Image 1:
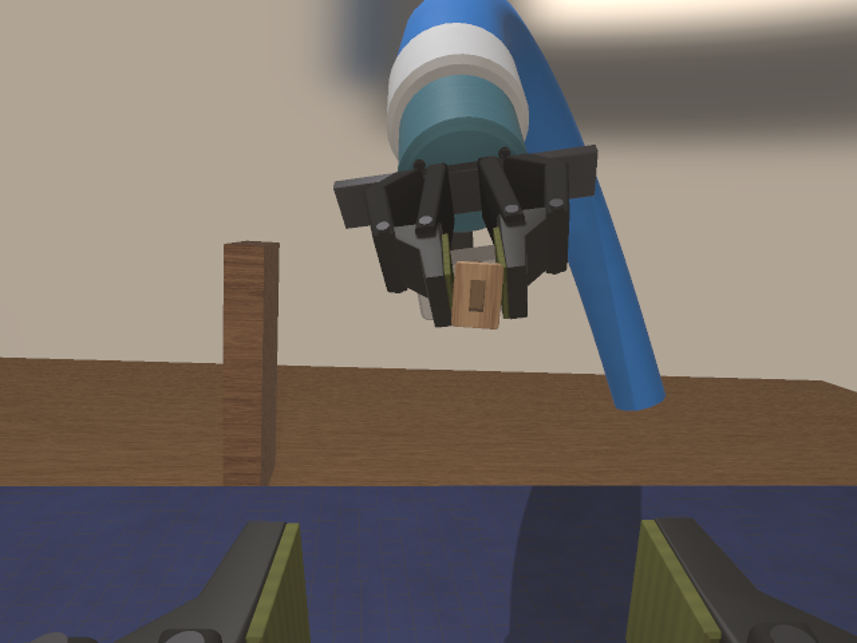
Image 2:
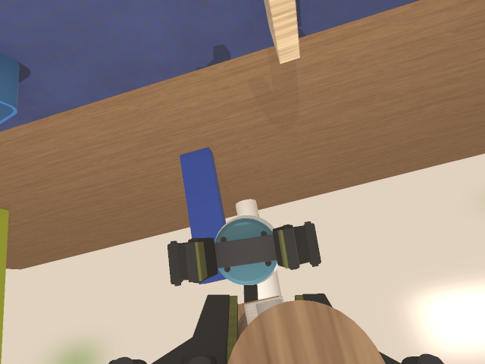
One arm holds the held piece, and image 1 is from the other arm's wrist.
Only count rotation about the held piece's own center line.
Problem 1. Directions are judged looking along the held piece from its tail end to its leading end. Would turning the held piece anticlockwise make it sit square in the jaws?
no

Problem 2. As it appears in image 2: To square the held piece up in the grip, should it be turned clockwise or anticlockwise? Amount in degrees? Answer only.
clockwise, 11°

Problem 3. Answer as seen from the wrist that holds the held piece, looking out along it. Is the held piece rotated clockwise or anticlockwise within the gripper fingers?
anticlockwise

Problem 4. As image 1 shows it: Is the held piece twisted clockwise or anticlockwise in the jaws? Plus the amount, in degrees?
clockwise, 11°
